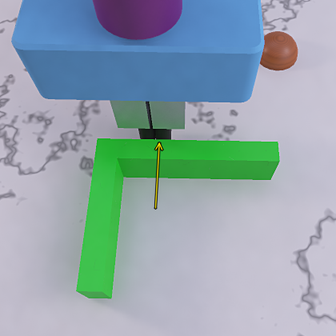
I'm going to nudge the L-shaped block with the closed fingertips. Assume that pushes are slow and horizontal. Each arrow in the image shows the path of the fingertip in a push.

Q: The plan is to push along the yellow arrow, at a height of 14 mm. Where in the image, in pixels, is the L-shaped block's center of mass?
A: (154, 186)

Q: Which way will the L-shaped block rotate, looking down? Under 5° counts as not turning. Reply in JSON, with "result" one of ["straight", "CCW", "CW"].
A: {"result": "straight"}
